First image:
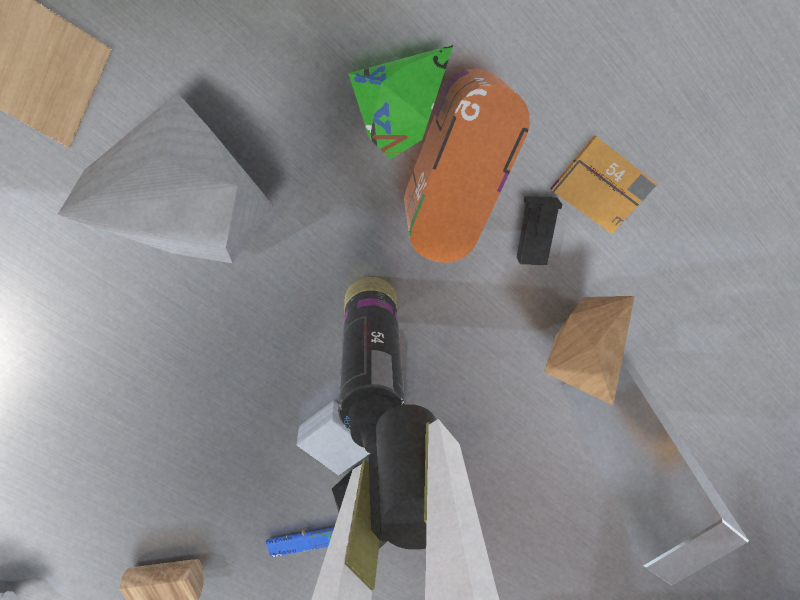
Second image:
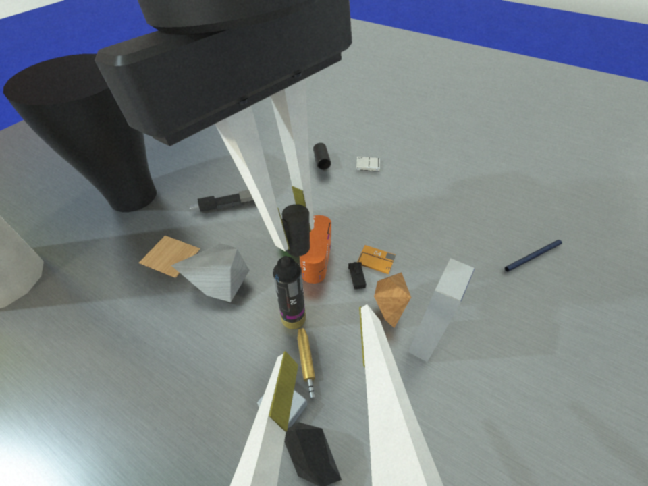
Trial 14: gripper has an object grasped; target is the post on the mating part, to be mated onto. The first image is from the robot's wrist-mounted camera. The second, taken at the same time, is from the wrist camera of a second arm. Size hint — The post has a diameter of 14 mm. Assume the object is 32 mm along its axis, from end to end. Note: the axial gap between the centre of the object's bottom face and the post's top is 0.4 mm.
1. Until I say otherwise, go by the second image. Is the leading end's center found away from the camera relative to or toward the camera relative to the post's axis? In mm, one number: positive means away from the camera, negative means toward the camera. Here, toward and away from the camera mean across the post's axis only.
8

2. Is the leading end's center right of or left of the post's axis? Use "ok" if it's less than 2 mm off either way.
right

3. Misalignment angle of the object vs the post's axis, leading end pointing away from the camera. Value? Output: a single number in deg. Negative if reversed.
-1

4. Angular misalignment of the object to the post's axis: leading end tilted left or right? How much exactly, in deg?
left, 1°
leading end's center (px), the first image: x=406, y=427
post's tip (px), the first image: x=372, y=448
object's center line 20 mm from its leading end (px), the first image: x=413, y=483
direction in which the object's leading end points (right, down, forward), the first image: [-0.07, -0.49, 0.87]
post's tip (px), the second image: x=285, y=258
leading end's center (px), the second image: x=297, y=247
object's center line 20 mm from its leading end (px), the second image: x=296, y=227
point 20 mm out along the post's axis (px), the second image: x=282, y=238
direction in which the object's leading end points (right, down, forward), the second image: [-0.02, 0.66, 0.75]
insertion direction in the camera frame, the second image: [0.00, 0.65, 0.76]
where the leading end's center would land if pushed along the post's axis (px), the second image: x=297, y=247
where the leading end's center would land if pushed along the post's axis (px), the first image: x=406, y=427
